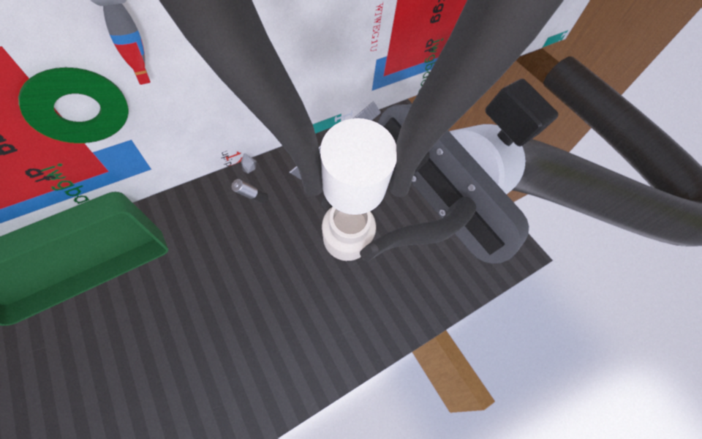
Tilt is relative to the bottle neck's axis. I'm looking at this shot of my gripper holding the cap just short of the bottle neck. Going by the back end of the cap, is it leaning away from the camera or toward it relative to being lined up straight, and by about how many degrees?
Away from the camera, 2°
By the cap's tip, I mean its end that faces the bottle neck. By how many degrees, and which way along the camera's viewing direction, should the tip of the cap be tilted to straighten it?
2° away from the camera
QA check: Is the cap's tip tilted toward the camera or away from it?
The tip is tilted 2° toward the camera.
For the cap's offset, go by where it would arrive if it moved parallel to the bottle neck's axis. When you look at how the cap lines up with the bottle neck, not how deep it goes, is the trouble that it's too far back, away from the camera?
Yes
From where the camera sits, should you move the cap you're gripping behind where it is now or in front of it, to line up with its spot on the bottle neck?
In front
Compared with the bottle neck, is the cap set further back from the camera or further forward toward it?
Further back
